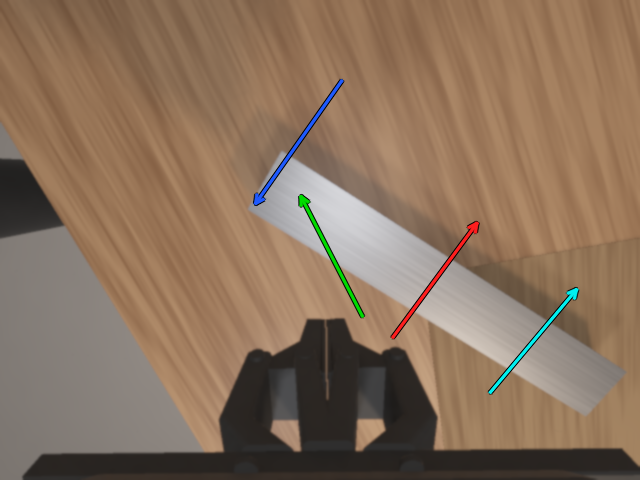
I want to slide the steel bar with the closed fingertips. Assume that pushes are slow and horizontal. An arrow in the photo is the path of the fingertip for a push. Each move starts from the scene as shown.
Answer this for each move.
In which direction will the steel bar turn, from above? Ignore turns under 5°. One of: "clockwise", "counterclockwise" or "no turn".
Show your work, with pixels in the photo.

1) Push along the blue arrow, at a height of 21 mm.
Center of mass: (438, 287)
Path: (341, 80) to (255, 203)
Looking along the push, its line passes 124 mm right of the center of mass.
Pushing on the right turns it counterclockwise.
Answer: counterclockwise

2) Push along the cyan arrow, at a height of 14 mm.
Center of mass: (438, 287)
Path: (490, 392) to (576, 289)
Looking along the push, its line passes 75 mm right of the center of mass.
Pushing on the right turns it counterclockwise.
Answer: counterclockwise
